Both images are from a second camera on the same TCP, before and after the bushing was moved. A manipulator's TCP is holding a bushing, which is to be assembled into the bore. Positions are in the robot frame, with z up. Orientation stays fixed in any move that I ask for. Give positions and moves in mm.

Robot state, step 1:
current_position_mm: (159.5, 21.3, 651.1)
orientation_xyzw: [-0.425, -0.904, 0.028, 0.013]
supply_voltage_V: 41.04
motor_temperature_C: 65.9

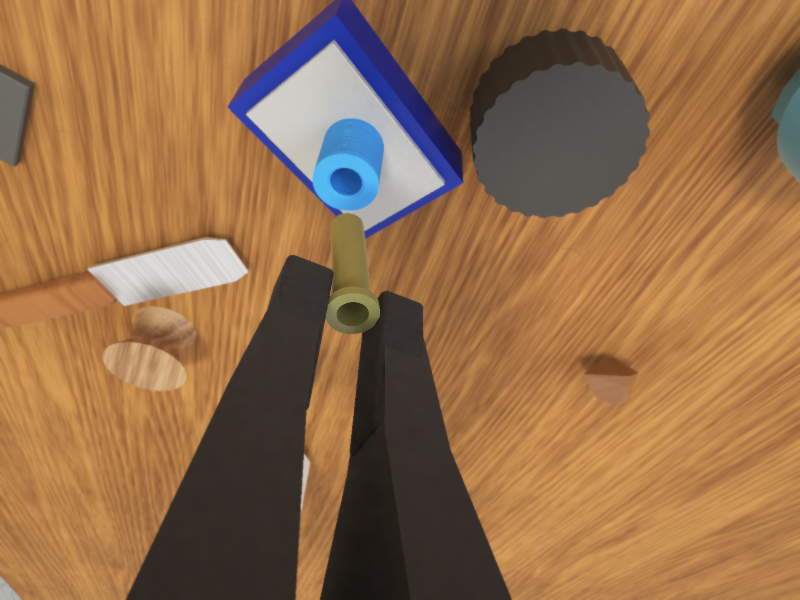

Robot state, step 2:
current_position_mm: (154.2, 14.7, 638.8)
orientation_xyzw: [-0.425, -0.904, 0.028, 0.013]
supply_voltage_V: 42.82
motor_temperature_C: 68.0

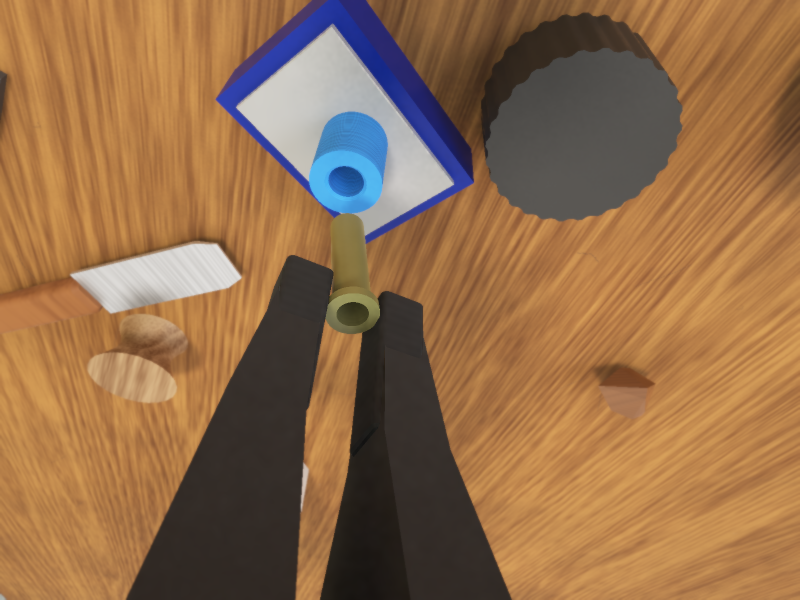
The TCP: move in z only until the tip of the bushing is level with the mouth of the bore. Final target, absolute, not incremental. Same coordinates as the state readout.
(154.2, 14.7, 623.1)

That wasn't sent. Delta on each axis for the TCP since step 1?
(-5.3, -6.6, -12.3)

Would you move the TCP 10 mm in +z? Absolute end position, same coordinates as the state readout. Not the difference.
(154.2, 14.7, 648.8)
